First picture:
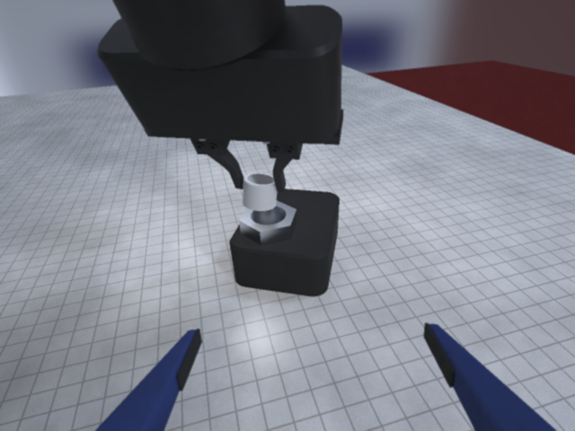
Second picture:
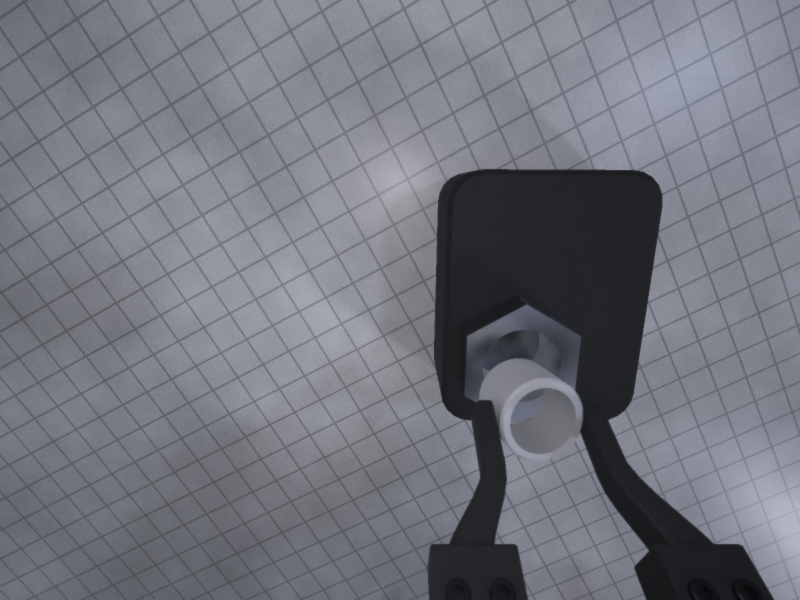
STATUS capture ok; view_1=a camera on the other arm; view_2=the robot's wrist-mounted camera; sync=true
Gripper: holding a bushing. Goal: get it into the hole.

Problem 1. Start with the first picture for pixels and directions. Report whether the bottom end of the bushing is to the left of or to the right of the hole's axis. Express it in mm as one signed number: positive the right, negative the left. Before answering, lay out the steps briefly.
Leading end at (259, 203), hole at (268, 214)
Gap along the axis ≈ 11.5 mm
Pushed straight in, it lands at (260, 217)
Its miss has a component of 8.2 px to the left
Scale that way ≈ 1.43 px/mm
Offset = 8.2 / 1.43 = 5.7 mm
=> -5.7
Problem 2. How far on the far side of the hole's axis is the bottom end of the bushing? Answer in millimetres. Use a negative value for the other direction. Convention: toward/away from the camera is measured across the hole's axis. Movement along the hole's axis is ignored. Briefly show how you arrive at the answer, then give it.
The first picture: leading end at (259, 203), hole at (268, 214)
The second picture: leading end at (516, 395), hole at (521, 366)
Let g be the gap along the axis, d the offset away from the first picture's camera, and s the offset to the right in the first picture
s ≈ -5.7 mm
In the first picture it looks 8.4 mm out along the axis: 0.84 g + 0.54 d + 0.01 s = 8.4
In the second picture it looks 6.0 mm out along the axis: 0.48 g - 0.84 d + 0.26 s = 6.0
Solving: g = 11.6 mm, d = -2.3 mm
=> -2.3
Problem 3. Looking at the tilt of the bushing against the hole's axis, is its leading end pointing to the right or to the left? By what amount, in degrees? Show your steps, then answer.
Leading end at (259, 203)
10 mm back along its center line: (260, 189)
If it were straight, that would be at (257, 190)
The difference has a component of 2.3 px to the right
At about 1.51 px/mm, that's 2.3 / 1.51 = 1.5 mm
Its rear end leans asin(1.5 / 10) = 9° that way, so its leading end points to the left
=> left, 9 degrees
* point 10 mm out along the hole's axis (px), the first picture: (267, 202)
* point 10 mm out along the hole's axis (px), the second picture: (531, 380)
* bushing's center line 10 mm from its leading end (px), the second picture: (530, 409)
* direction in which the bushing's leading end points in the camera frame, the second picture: [-0.12, -0.13, 0.98]
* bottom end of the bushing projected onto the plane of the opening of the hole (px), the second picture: (506, 378)
